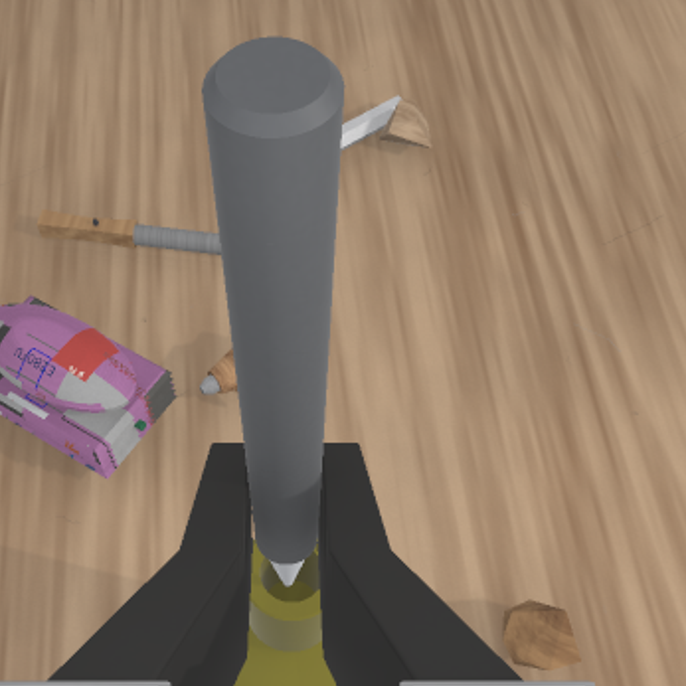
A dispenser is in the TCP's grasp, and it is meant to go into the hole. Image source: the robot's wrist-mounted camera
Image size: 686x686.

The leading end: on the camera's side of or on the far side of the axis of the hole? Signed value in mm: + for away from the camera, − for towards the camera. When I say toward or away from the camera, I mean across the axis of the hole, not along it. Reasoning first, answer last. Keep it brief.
Leading end at (287, 581), hole at (291, 572)
Gap along the axis ≈ 2.4 mm
Pushed straight in, it lands at (287, 586)
Its miss has a component of 14.5 px towards the camera
Scale that way ≈ 5.15 px/mm
Offset = 14.5 / 5.15 = 2.8 mm
So: -2.8

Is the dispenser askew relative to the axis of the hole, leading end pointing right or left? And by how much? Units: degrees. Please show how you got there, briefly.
Leading end at (287, 581)
50 mm back along its center line: (283, 433)
If it were straight, that would be at (289, 432)
The difference has a component of 5.8 px left
At about 8.35 px/mm, that's 5.8 / 8.35 = 0.7 mm
Its upper end leans asin(0.7 / 50) = 1° that way, so its leading end points right
So: 1 deg right
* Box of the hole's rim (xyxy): [260, 543, 323, 602]
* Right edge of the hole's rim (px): (323, 572)
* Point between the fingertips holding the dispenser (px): (285, 498)
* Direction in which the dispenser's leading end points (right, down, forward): [0.01, 0.41, 0.91]
